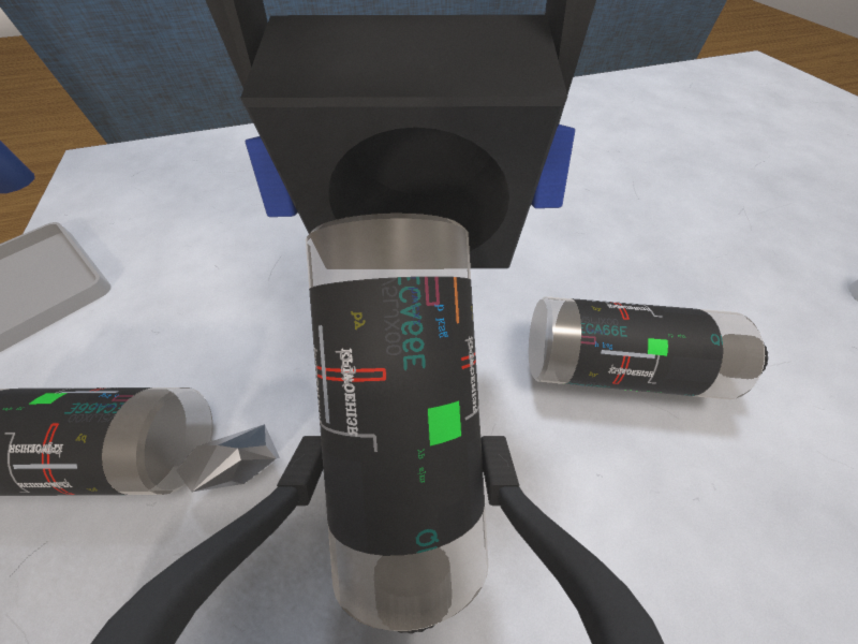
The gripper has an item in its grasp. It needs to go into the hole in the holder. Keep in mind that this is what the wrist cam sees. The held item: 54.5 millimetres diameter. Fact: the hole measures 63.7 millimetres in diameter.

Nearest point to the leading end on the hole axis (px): x=419, y=235

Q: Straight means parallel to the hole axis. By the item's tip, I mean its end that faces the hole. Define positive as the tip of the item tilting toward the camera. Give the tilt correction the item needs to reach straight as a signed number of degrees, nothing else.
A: -26.5

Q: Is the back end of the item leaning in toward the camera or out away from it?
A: away
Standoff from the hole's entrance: 11.6 mm
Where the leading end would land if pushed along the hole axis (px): x=390, y=208

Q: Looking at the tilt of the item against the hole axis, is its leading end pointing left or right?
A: Left

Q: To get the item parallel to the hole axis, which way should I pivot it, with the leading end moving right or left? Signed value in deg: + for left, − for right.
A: -6.3
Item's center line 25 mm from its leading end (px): x=393, y=307
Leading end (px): x=388, y=234
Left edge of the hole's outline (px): x=329, y=203
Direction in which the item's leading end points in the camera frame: [-0.07, -1.00, -0.04]
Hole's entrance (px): x=419, y=210
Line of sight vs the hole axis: 46.7°
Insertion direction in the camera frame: [-0.01, -0.91, 0.42]
